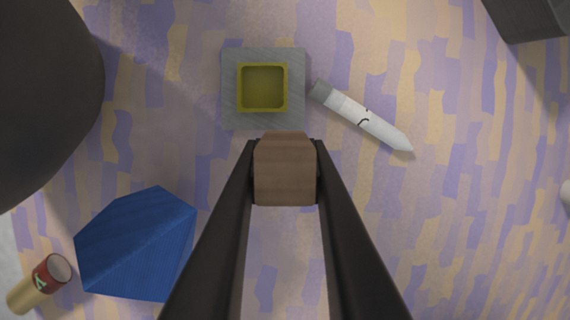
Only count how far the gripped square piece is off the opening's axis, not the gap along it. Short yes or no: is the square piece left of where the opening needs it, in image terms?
No

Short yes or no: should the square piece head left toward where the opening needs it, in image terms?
Yes

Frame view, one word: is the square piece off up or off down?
down

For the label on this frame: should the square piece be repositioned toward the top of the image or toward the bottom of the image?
Top

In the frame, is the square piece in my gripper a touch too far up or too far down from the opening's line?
down

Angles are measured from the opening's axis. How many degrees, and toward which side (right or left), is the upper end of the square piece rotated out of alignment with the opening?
3° to the left

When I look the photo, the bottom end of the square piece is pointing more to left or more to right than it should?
right
